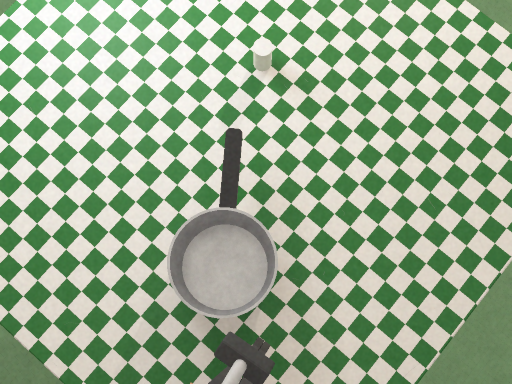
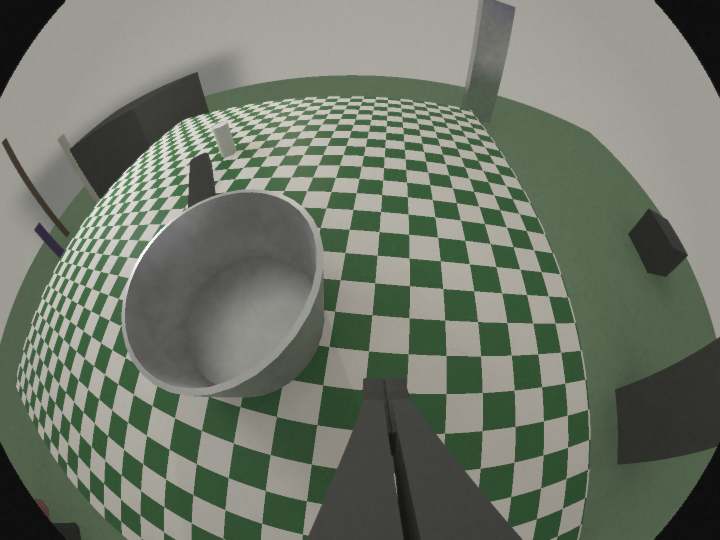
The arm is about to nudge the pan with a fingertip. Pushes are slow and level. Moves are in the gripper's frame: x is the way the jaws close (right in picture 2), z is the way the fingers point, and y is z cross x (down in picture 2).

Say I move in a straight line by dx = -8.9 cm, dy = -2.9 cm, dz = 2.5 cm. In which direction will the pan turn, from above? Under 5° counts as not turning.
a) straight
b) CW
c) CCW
b

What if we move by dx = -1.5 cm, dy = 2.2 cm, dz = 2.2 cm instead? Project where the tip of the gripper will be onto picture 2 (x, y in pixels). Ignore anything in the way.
[352, 399]

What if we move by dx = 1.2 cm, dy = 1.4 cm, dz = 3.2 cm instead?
[397, 378]
